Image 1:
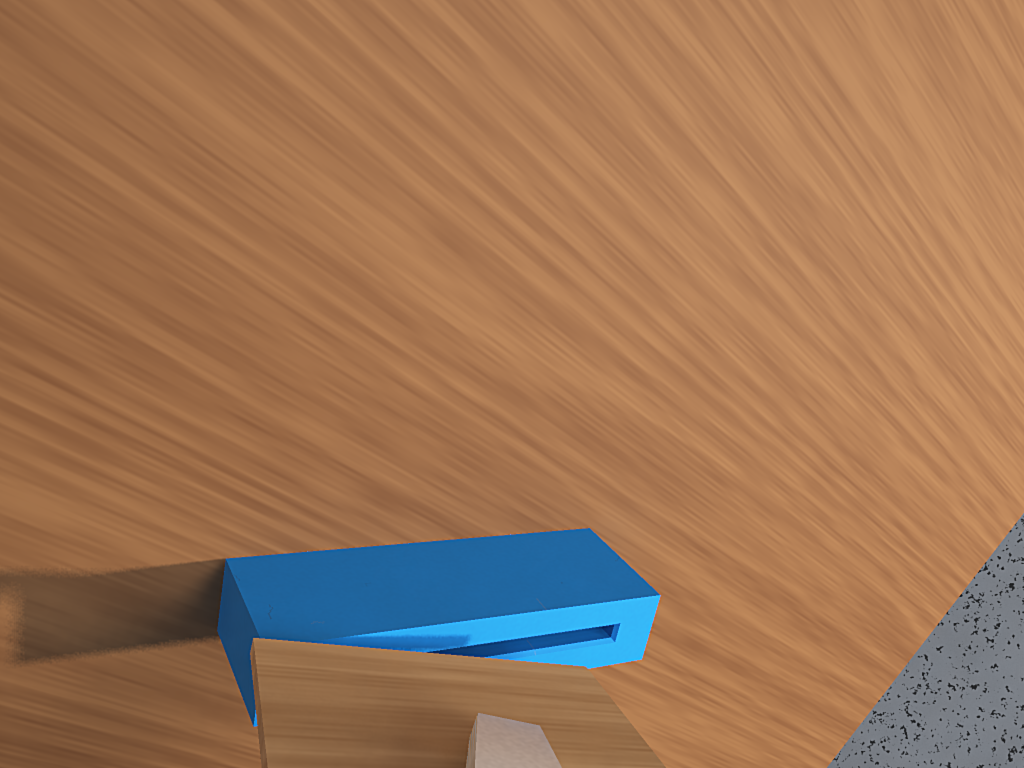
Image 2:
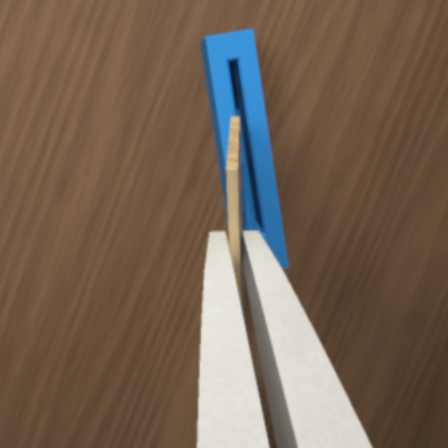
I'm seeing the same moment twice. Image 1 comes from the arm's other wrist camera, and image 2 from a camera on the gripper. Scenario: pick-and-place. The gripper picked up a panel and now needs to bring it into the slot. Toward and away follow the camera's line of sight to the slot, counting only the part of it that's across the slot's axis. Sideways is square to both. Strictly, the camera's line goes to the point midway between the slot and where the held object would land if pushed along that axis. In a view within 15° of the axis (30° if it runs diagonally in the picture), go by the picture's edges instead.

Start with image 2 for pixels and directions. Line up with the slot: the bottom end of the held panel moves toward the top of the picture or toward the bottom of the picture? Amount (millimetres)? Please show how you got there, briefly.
Leading end at (237, 203), slot at (246, 148)
Gap along the axis ≈ 6.5 mm
Pushed straight in, it lands at (234, 198)
Its miss has a component of 50.3 px toward the bottom of the picture
Scale that way ≈ 3.22 px/mm
Offset = 50.3 / 3.22 = 15.6 mm
Answer: up, 15.6 mm

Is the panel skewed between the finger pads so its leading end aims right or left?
right

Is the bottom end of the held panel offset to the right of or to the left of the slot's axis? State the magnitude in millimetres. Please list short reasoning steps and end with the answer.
Leading end at (237, 203), slot at (246, 148)
Gap along the axis ≈ 6.5 mm
Pushed straight in, it lands at (234, 198)
Its miss has a component of 11.2 px left
Scale that way ≈ 3.29 px/mm
Offset = 11.2 / 3.29 = 3.4 mm
Answer: left, 3.4 mm

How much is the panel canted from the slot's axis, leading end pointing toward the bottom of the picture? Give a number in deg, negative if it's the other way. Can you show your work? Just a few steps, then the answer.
Leading end at (237, 203)
30 mm back along its center line: (235, 260)
If it were straight, that would be at (255, 233)
The difference has a component of 29.7 px toward the bottom of the picture
At about 4.14 px/mm, that's 29.7 / 4.14 = 7.2 mm
Its tail end leans asin(7.2 / 30) = 14° that way, so its leading end points toward the top of the picture
Answer: -14

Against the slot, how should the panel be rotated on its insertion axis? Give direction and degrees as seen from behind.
Anticlockwise 6°

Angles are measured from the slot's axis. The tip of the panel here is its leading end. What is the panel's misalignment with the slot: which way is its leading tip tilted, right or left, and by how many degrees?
Right, 8 degrees

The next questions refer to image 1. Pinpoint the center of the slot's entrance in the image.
(486, 653)

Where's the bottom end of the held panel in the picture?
(427, 659)

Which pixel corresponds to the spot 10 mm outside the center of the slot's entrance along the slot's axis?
(513, 690)

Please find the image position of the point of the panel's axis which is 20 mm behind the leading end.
(459, 727)

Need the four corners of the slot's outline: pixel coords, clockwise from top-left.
(335, 668), (616, 626), (612, 639), (332, 683)

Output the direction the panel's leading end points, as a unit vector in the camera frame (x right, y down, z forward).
[-0.30, -0.20, 0.93]

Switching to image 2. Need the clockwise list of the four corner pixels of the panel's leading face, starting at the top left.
(230, 116), (239, 116), (243, 281), (235, 281)

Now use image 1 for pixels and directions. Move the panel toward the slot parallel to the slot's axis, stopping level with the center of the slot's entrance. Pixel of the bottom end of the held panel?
(411, 634)
